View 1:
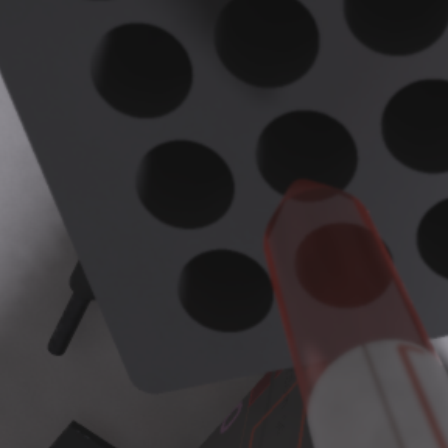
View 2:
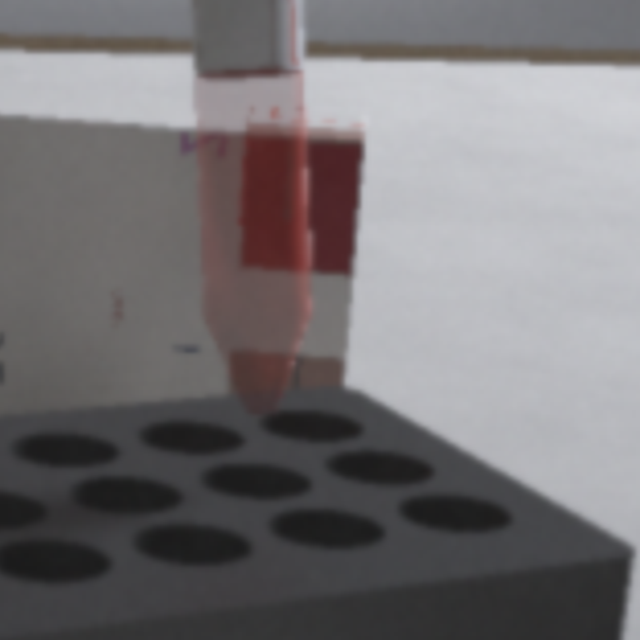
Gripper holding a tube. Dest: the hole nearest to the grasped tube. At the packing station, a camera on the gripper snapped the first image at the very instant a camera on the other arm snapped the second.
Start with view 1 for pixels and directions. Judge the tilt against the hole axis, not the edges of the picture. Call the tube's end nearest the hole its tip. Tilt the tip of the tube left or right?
Right
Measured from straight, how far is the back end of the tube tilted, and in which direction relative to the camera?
6°, toward the camera
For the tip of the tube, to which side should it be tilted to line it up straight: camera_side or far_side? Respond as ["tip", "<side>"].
["tip", "camera_side"]
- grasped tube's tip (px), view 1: (301, 190)
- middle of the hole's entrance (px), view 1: (306, 156)
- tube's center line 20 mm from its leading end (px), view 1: (331, 273)
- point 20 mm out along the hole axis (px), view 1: (291, 237)
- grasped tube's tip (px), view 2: (260, 412)
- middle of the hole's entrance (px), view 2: (255, 481)
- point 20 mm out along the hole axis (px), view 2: (266, 329)
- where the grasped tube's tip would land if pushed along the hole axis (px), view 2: (255, 480)
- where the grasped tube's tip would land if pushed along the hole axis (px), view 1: (307, 157)
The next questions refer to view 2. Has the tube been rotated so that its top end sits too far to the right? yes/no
no
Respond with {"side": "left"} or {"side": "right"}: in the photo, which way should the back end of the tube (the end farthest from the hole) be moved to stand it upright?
{"side": "right"}
